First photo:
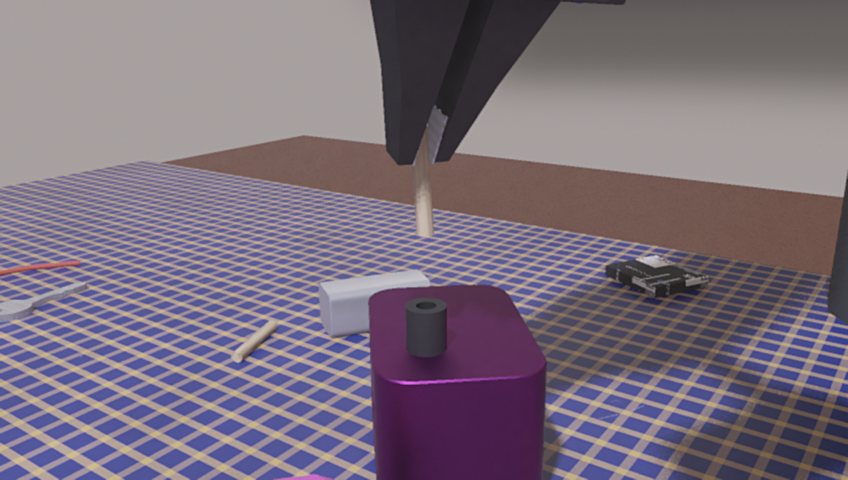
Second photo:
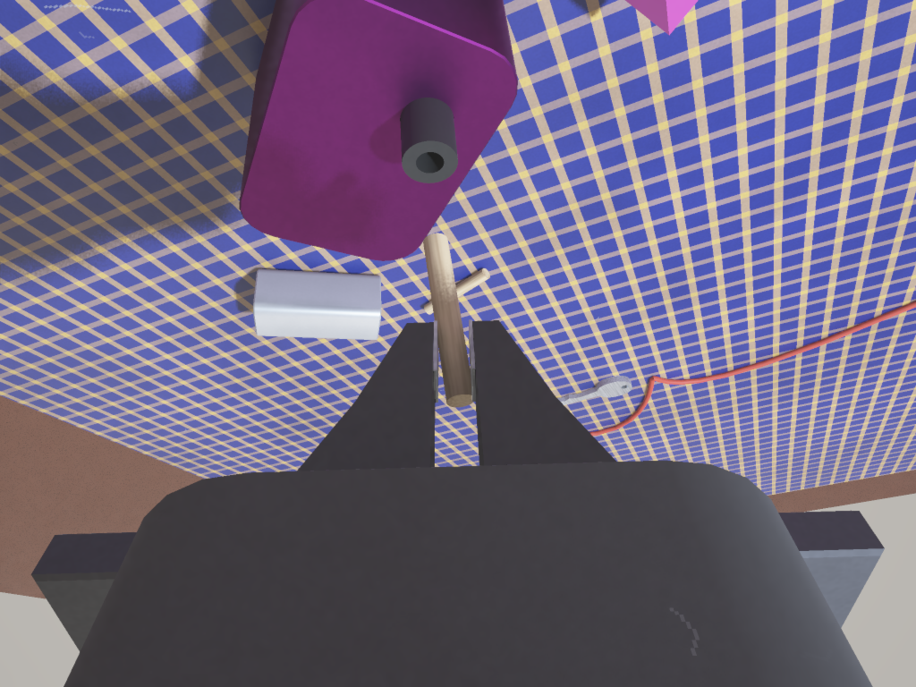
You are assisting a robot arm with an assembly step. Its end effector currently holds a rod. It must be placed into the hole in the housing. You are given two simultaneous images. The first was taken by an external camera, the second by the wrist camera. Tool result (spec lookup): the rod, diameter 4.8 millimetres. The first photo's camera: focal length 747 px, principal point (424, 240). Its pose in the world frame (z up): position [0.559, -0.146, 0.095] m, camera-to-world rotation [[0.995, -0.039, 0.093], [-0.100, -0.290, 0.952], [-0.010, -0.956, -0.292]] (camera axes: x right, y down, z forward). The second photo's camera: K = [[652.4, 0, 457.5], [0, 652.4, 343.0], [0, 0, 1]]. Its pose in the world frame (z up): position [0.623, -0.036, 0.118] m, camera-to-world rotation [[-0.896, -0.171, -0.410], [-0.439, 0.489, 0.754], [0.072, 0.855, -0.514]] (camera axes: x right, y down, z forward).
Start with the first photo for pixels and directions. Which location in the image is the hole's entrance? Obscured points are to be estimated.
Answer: (426, 305)

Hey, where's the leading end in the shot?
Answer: (425, 233)

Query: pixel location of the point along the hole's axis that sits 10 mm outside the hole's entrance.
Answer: (425, 272)

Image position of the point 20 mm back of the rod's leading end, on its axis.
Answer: (420, 163)

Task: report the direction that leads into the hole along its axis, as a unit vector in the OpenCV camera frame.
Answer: [0.01, 0.96, 0.29]

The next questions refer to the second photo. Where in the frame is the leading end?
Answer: (435, 241)

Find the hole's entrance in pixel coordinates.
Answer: (429, 162)

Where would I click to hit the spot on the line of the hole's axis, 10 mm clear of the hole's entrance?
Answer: (432, 197)

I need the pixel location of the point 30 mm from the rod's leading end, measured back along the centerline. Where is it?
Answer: (457, 377)

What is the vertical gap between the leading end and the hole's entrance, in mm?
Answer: 21.5 mm

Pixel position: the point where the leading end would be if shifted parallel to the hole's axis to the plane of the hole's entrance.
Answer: (430, 162)

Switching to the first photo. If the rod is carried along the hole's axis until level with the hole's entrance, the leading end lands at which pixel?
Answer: (426, 305)

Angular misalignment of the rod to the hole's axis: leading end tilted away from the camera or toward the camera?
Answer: Away

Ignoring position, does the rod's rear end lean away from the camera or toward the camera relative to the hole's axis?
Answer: Toward

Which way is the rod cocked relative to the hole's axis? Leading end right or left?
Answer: Right

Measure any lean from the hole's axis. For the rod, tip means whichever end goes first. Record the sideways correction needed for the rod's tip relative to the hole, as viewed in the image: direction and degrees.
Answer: Left, 3°
